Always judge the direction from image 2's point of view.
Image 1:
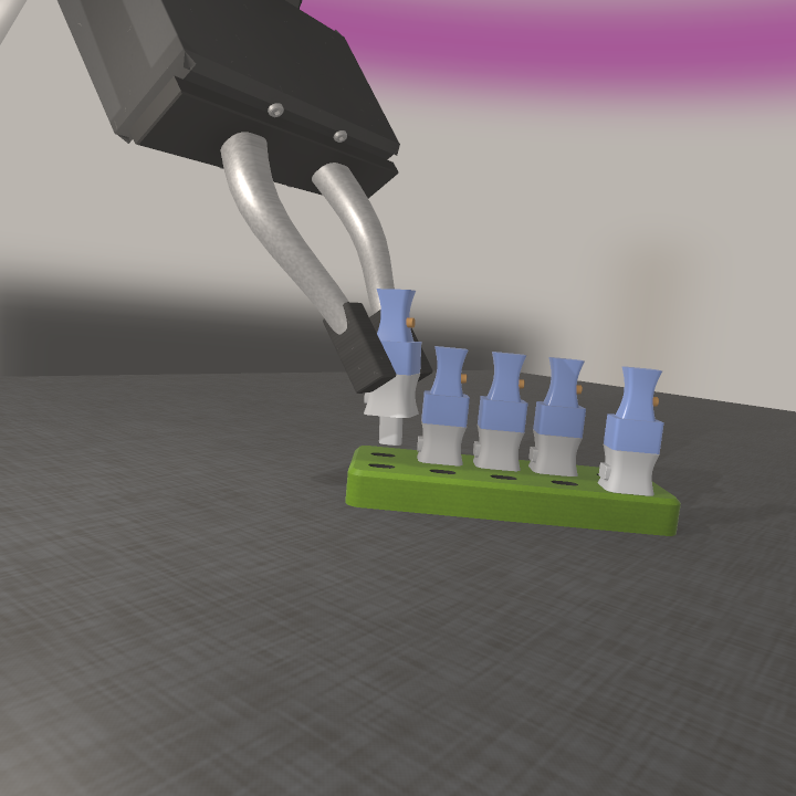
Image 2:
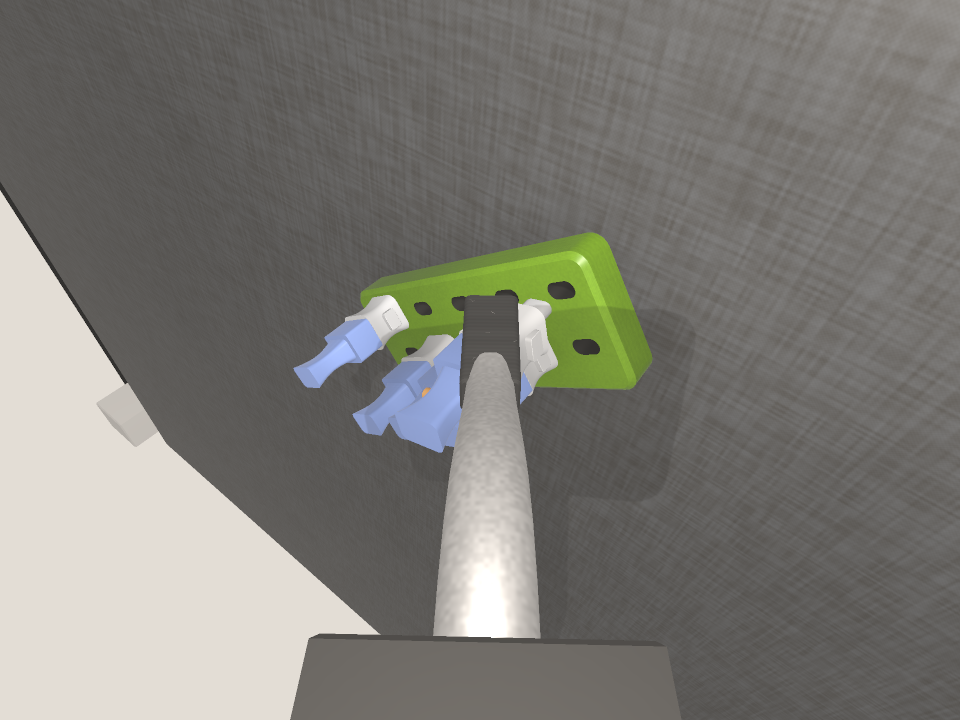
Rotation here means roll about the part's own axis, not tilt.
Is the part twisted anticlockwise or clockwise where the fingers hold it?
Anticlockwise
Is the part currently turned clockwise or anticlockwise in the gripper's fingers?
Anticlockwise
